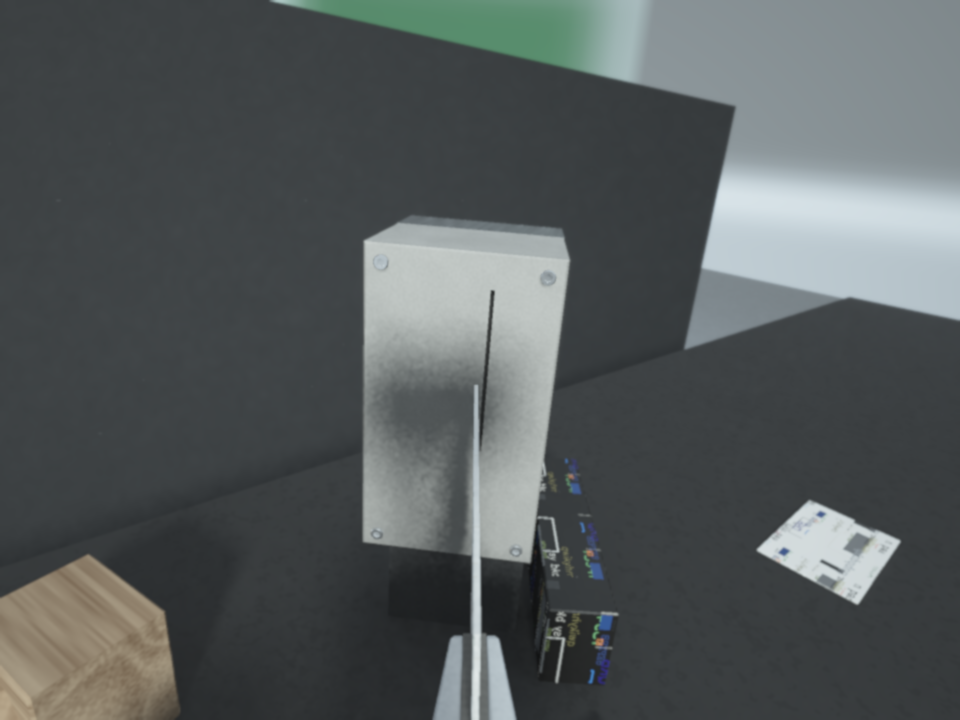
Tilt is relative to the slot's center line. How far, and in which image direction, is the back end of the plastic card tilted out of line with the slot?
5.6° to the right
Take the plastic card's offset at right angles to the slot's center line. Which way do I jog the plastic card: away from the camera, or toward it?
toward
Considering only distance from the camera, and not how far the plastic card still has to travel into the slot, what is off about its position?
It is too far from the camera
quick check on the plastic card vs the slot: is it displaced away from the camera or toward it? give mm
away from the camera, 19 mm
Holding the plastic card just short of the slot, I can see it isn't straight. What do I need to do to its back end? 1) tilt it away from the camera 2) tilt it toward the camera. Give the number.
1
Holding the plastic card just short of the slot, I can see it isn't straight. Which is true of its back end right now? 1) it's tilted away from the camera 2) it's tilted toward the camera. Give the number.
2
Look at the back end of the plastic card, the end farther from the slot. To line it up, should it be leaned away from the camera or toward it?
Away
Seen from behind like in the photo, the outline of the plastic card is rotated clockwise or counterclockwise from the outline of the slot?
counterclockwise
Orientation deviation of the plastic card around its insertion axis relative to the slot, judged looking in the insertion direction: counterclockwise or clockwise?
counterclockwise
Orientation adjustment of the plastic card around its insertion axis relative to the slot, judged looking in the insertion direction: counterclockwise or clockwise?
clockwise
